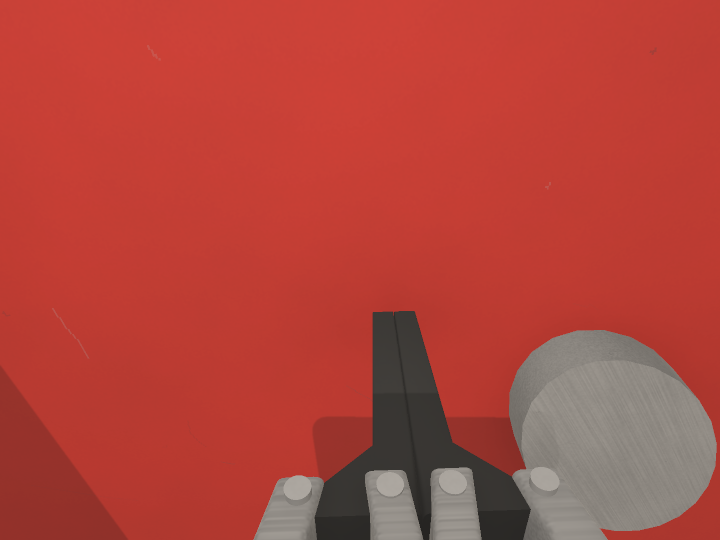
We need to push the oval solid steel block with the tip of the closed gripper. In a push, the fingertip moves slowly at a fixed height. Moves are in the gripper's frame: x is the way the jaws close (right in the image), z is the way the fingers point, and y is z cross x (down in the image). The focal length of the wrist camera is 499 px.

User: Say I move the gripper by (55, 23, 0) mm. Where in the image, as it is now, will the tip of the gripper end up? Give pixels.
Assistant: (581, 399)

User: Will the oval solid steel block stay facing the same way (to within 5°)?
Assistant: No.
